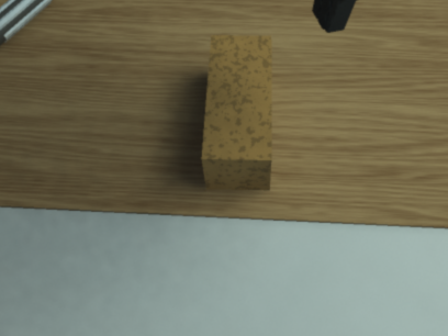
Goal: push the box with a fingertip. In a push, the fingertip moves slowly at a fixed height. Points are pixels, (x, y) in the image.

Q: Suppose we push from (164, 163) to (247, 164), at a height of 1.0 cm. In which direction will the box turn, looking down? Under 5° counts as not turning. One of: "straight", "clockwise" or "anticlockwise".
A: anticlockwise
